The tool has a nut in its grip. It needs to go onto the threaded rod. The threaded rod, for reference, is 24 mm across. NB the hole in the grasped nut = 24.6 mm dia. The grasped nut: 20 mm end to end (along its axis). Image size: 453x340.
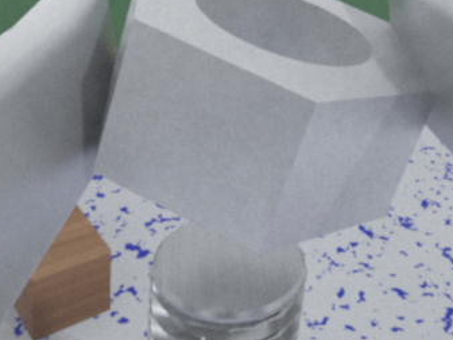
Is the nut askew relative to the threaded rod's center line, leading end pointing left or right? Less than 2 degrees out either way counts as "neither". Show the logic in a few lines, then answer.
Leading end at (241, 150)
20 mm back along its center line: (285, 24)
If it were straight, that would be at (254, 19)
The difference has a component of 31.5 px right
At about 7.6 px/mm, that's 31.5 / 7.6 = 4.1 mm
Its top leans asin(4.1 / 20) = 12° that way, so its leading end points left
Answer: Left
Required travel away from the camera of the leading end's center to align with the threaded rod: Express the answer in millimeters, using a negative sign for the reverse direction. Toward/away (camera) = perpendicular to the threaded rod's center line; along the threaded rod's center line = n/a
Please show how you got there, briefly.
Leading end at (241, 150), threaded rod at (231, 258)
Gap along the axis ≈ 18.9 mm
Pushed straight on, it lands at (231, 257)
Its miss has a component of 1.0 px farther from the camera
Scale that way ≈ 4.47 px/mm
Offset = 1.0 / 4.47 = 0.2 mm
Answer: -0.2
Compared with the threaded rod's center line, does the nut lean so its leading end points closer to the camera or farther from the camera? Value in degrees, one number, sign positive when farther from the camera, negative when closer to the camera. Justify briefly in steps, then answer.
If it were straight, the nut would be seen about 58° from end-on
It's seen about 60° from end-on
Its top leans 60 - 58 = 2° farther from the camera, so its leading end points closer to the camera
Answer: -2
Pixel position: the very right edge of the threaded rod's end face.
(302, 261)
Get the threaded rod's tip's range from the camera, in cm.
11.1 cm
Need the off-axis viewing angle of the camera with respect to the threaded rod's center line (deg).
50 degrees
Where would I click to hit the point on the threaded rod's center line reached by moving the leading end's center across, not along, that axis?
(241, 150)
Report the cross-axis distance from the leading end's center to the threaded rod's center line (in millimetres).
0.2 mm
